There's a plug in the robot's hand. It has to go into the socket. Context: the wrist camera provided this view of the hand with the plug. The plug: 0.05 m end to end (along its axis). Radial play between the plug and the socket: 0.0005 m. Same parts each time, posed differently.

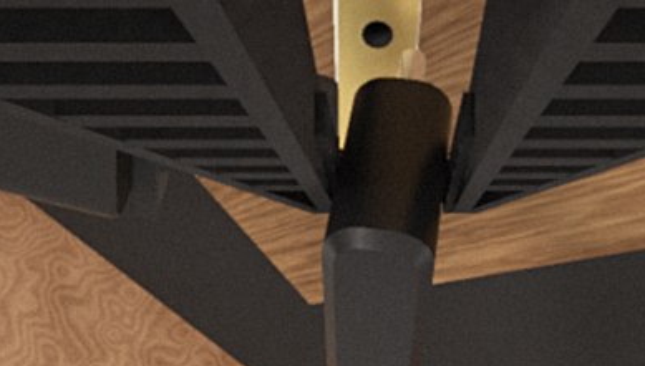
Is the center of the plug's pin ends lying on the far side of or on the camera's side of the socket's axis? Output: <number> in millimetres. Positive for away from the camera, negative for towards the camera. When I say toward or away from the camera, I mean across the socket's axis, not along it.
1
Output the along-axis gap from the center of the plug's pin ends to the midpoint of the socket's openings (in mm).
5

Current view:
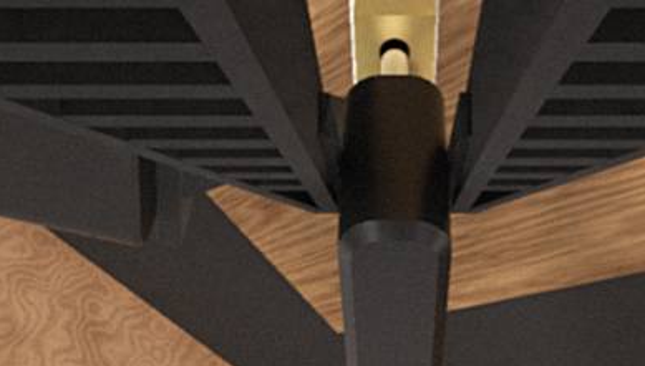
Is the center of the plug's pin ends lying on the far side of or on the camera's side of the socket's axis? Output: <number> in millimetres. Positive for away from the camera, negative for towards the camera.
0
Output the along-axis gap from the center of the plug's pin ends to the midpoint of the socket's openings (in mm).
2

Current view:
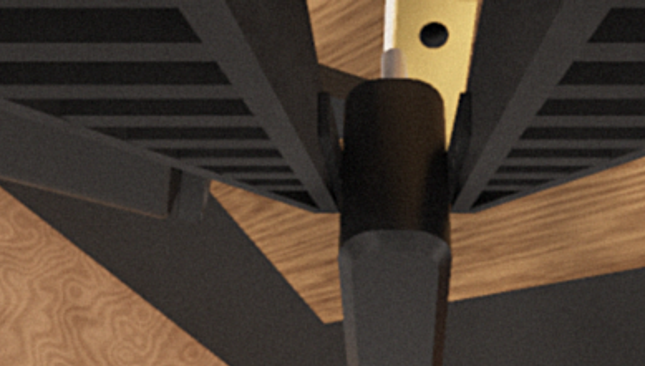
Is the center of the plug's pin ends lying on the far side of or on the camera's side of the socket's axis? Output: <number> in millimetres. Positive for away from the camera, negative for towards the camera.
-3
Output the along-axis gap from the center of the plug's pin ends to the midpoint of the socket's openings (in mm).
9

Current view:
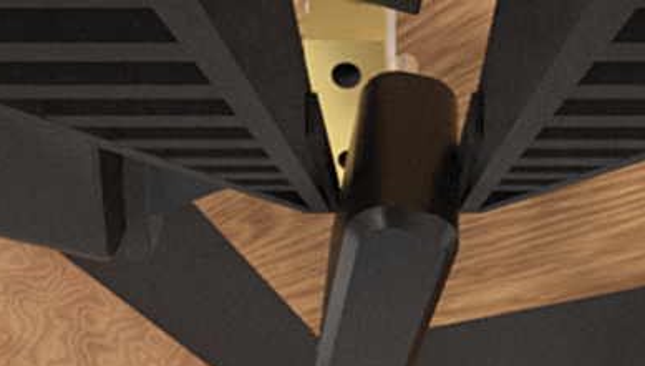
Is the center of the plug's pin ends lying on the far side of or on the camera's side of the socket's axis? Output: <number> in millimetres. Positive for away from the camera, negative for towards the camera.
-4
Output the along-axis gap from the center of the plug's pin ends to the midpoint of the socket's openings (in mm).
1

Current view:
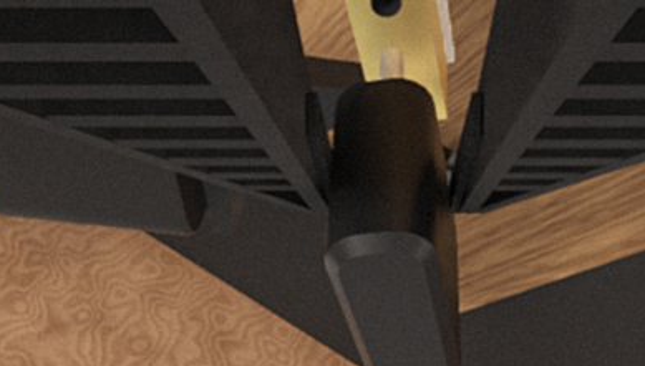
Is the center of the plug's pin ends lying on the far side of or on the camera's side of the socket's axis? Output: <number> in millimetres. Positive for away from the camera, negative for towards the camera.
4
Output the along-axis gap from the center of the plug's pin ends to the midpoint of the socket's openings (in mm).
8
